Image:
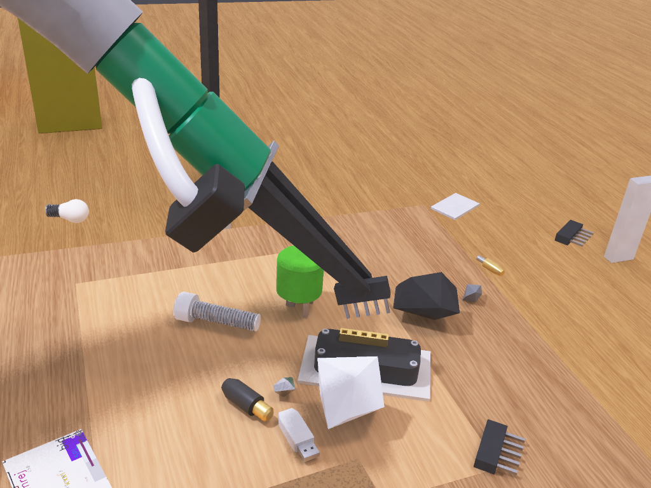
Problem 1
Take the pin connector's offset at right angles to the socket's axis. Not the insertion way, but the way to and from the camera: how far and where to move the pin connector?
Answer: 8.1 mm farther from the camera
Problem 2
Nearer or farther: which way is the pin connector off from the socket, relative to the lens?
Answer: Nearer
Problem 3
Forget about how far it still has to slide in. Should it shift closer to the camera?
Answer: No
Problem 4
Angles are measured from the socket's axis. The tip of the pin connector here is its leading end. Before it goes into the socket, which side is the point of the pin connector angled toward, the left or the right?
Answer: It's angled toward the right.
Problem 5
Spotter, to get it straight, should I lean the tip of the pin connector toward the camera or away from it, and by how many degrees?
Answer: Away from the camera, 9°
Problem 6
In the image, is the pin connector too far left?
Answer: No
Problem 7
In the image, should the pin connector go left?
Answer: Yes
